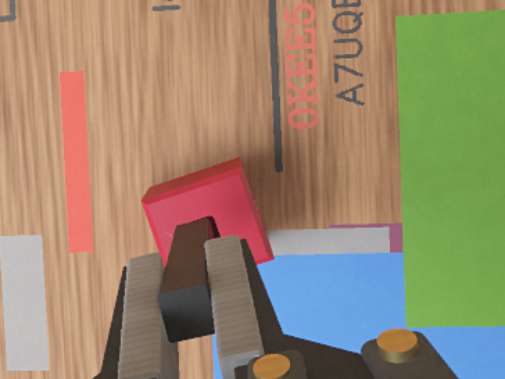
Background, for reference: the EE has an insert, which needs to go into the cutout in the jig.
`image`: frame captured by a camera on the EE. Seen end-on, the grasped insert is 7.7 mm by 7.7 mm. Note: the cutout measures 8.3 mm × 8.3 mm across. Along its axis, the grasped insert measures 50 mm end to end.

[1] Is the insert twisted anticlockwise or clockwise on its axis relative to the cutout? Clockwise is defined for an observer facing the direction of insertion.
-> Clockwise
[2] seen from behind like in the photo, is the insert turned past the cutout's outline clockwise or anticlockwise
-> clockwise
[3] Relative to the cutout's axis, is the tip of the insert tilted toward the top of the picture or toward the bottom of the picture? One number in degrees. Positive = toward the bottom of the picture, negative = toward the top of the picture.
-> -1
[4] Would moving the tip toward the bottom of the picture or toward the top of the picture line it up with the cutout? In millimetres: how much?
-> Down, 2.9 mm
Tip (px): [196, 238]
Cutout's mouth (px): [202, 236]
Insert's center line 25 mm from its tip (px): [192, 269]
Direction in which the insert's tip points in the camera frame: [0.12, -0.06, 0.99]
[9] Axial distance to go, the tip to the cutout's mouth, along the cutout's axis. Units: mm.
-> Unclear when looking along the axis: probably 11 to 30 mm. A side view would settle it.
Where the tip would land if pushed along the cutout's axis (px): [198, 224]
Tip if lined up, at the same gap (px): [200, 251]
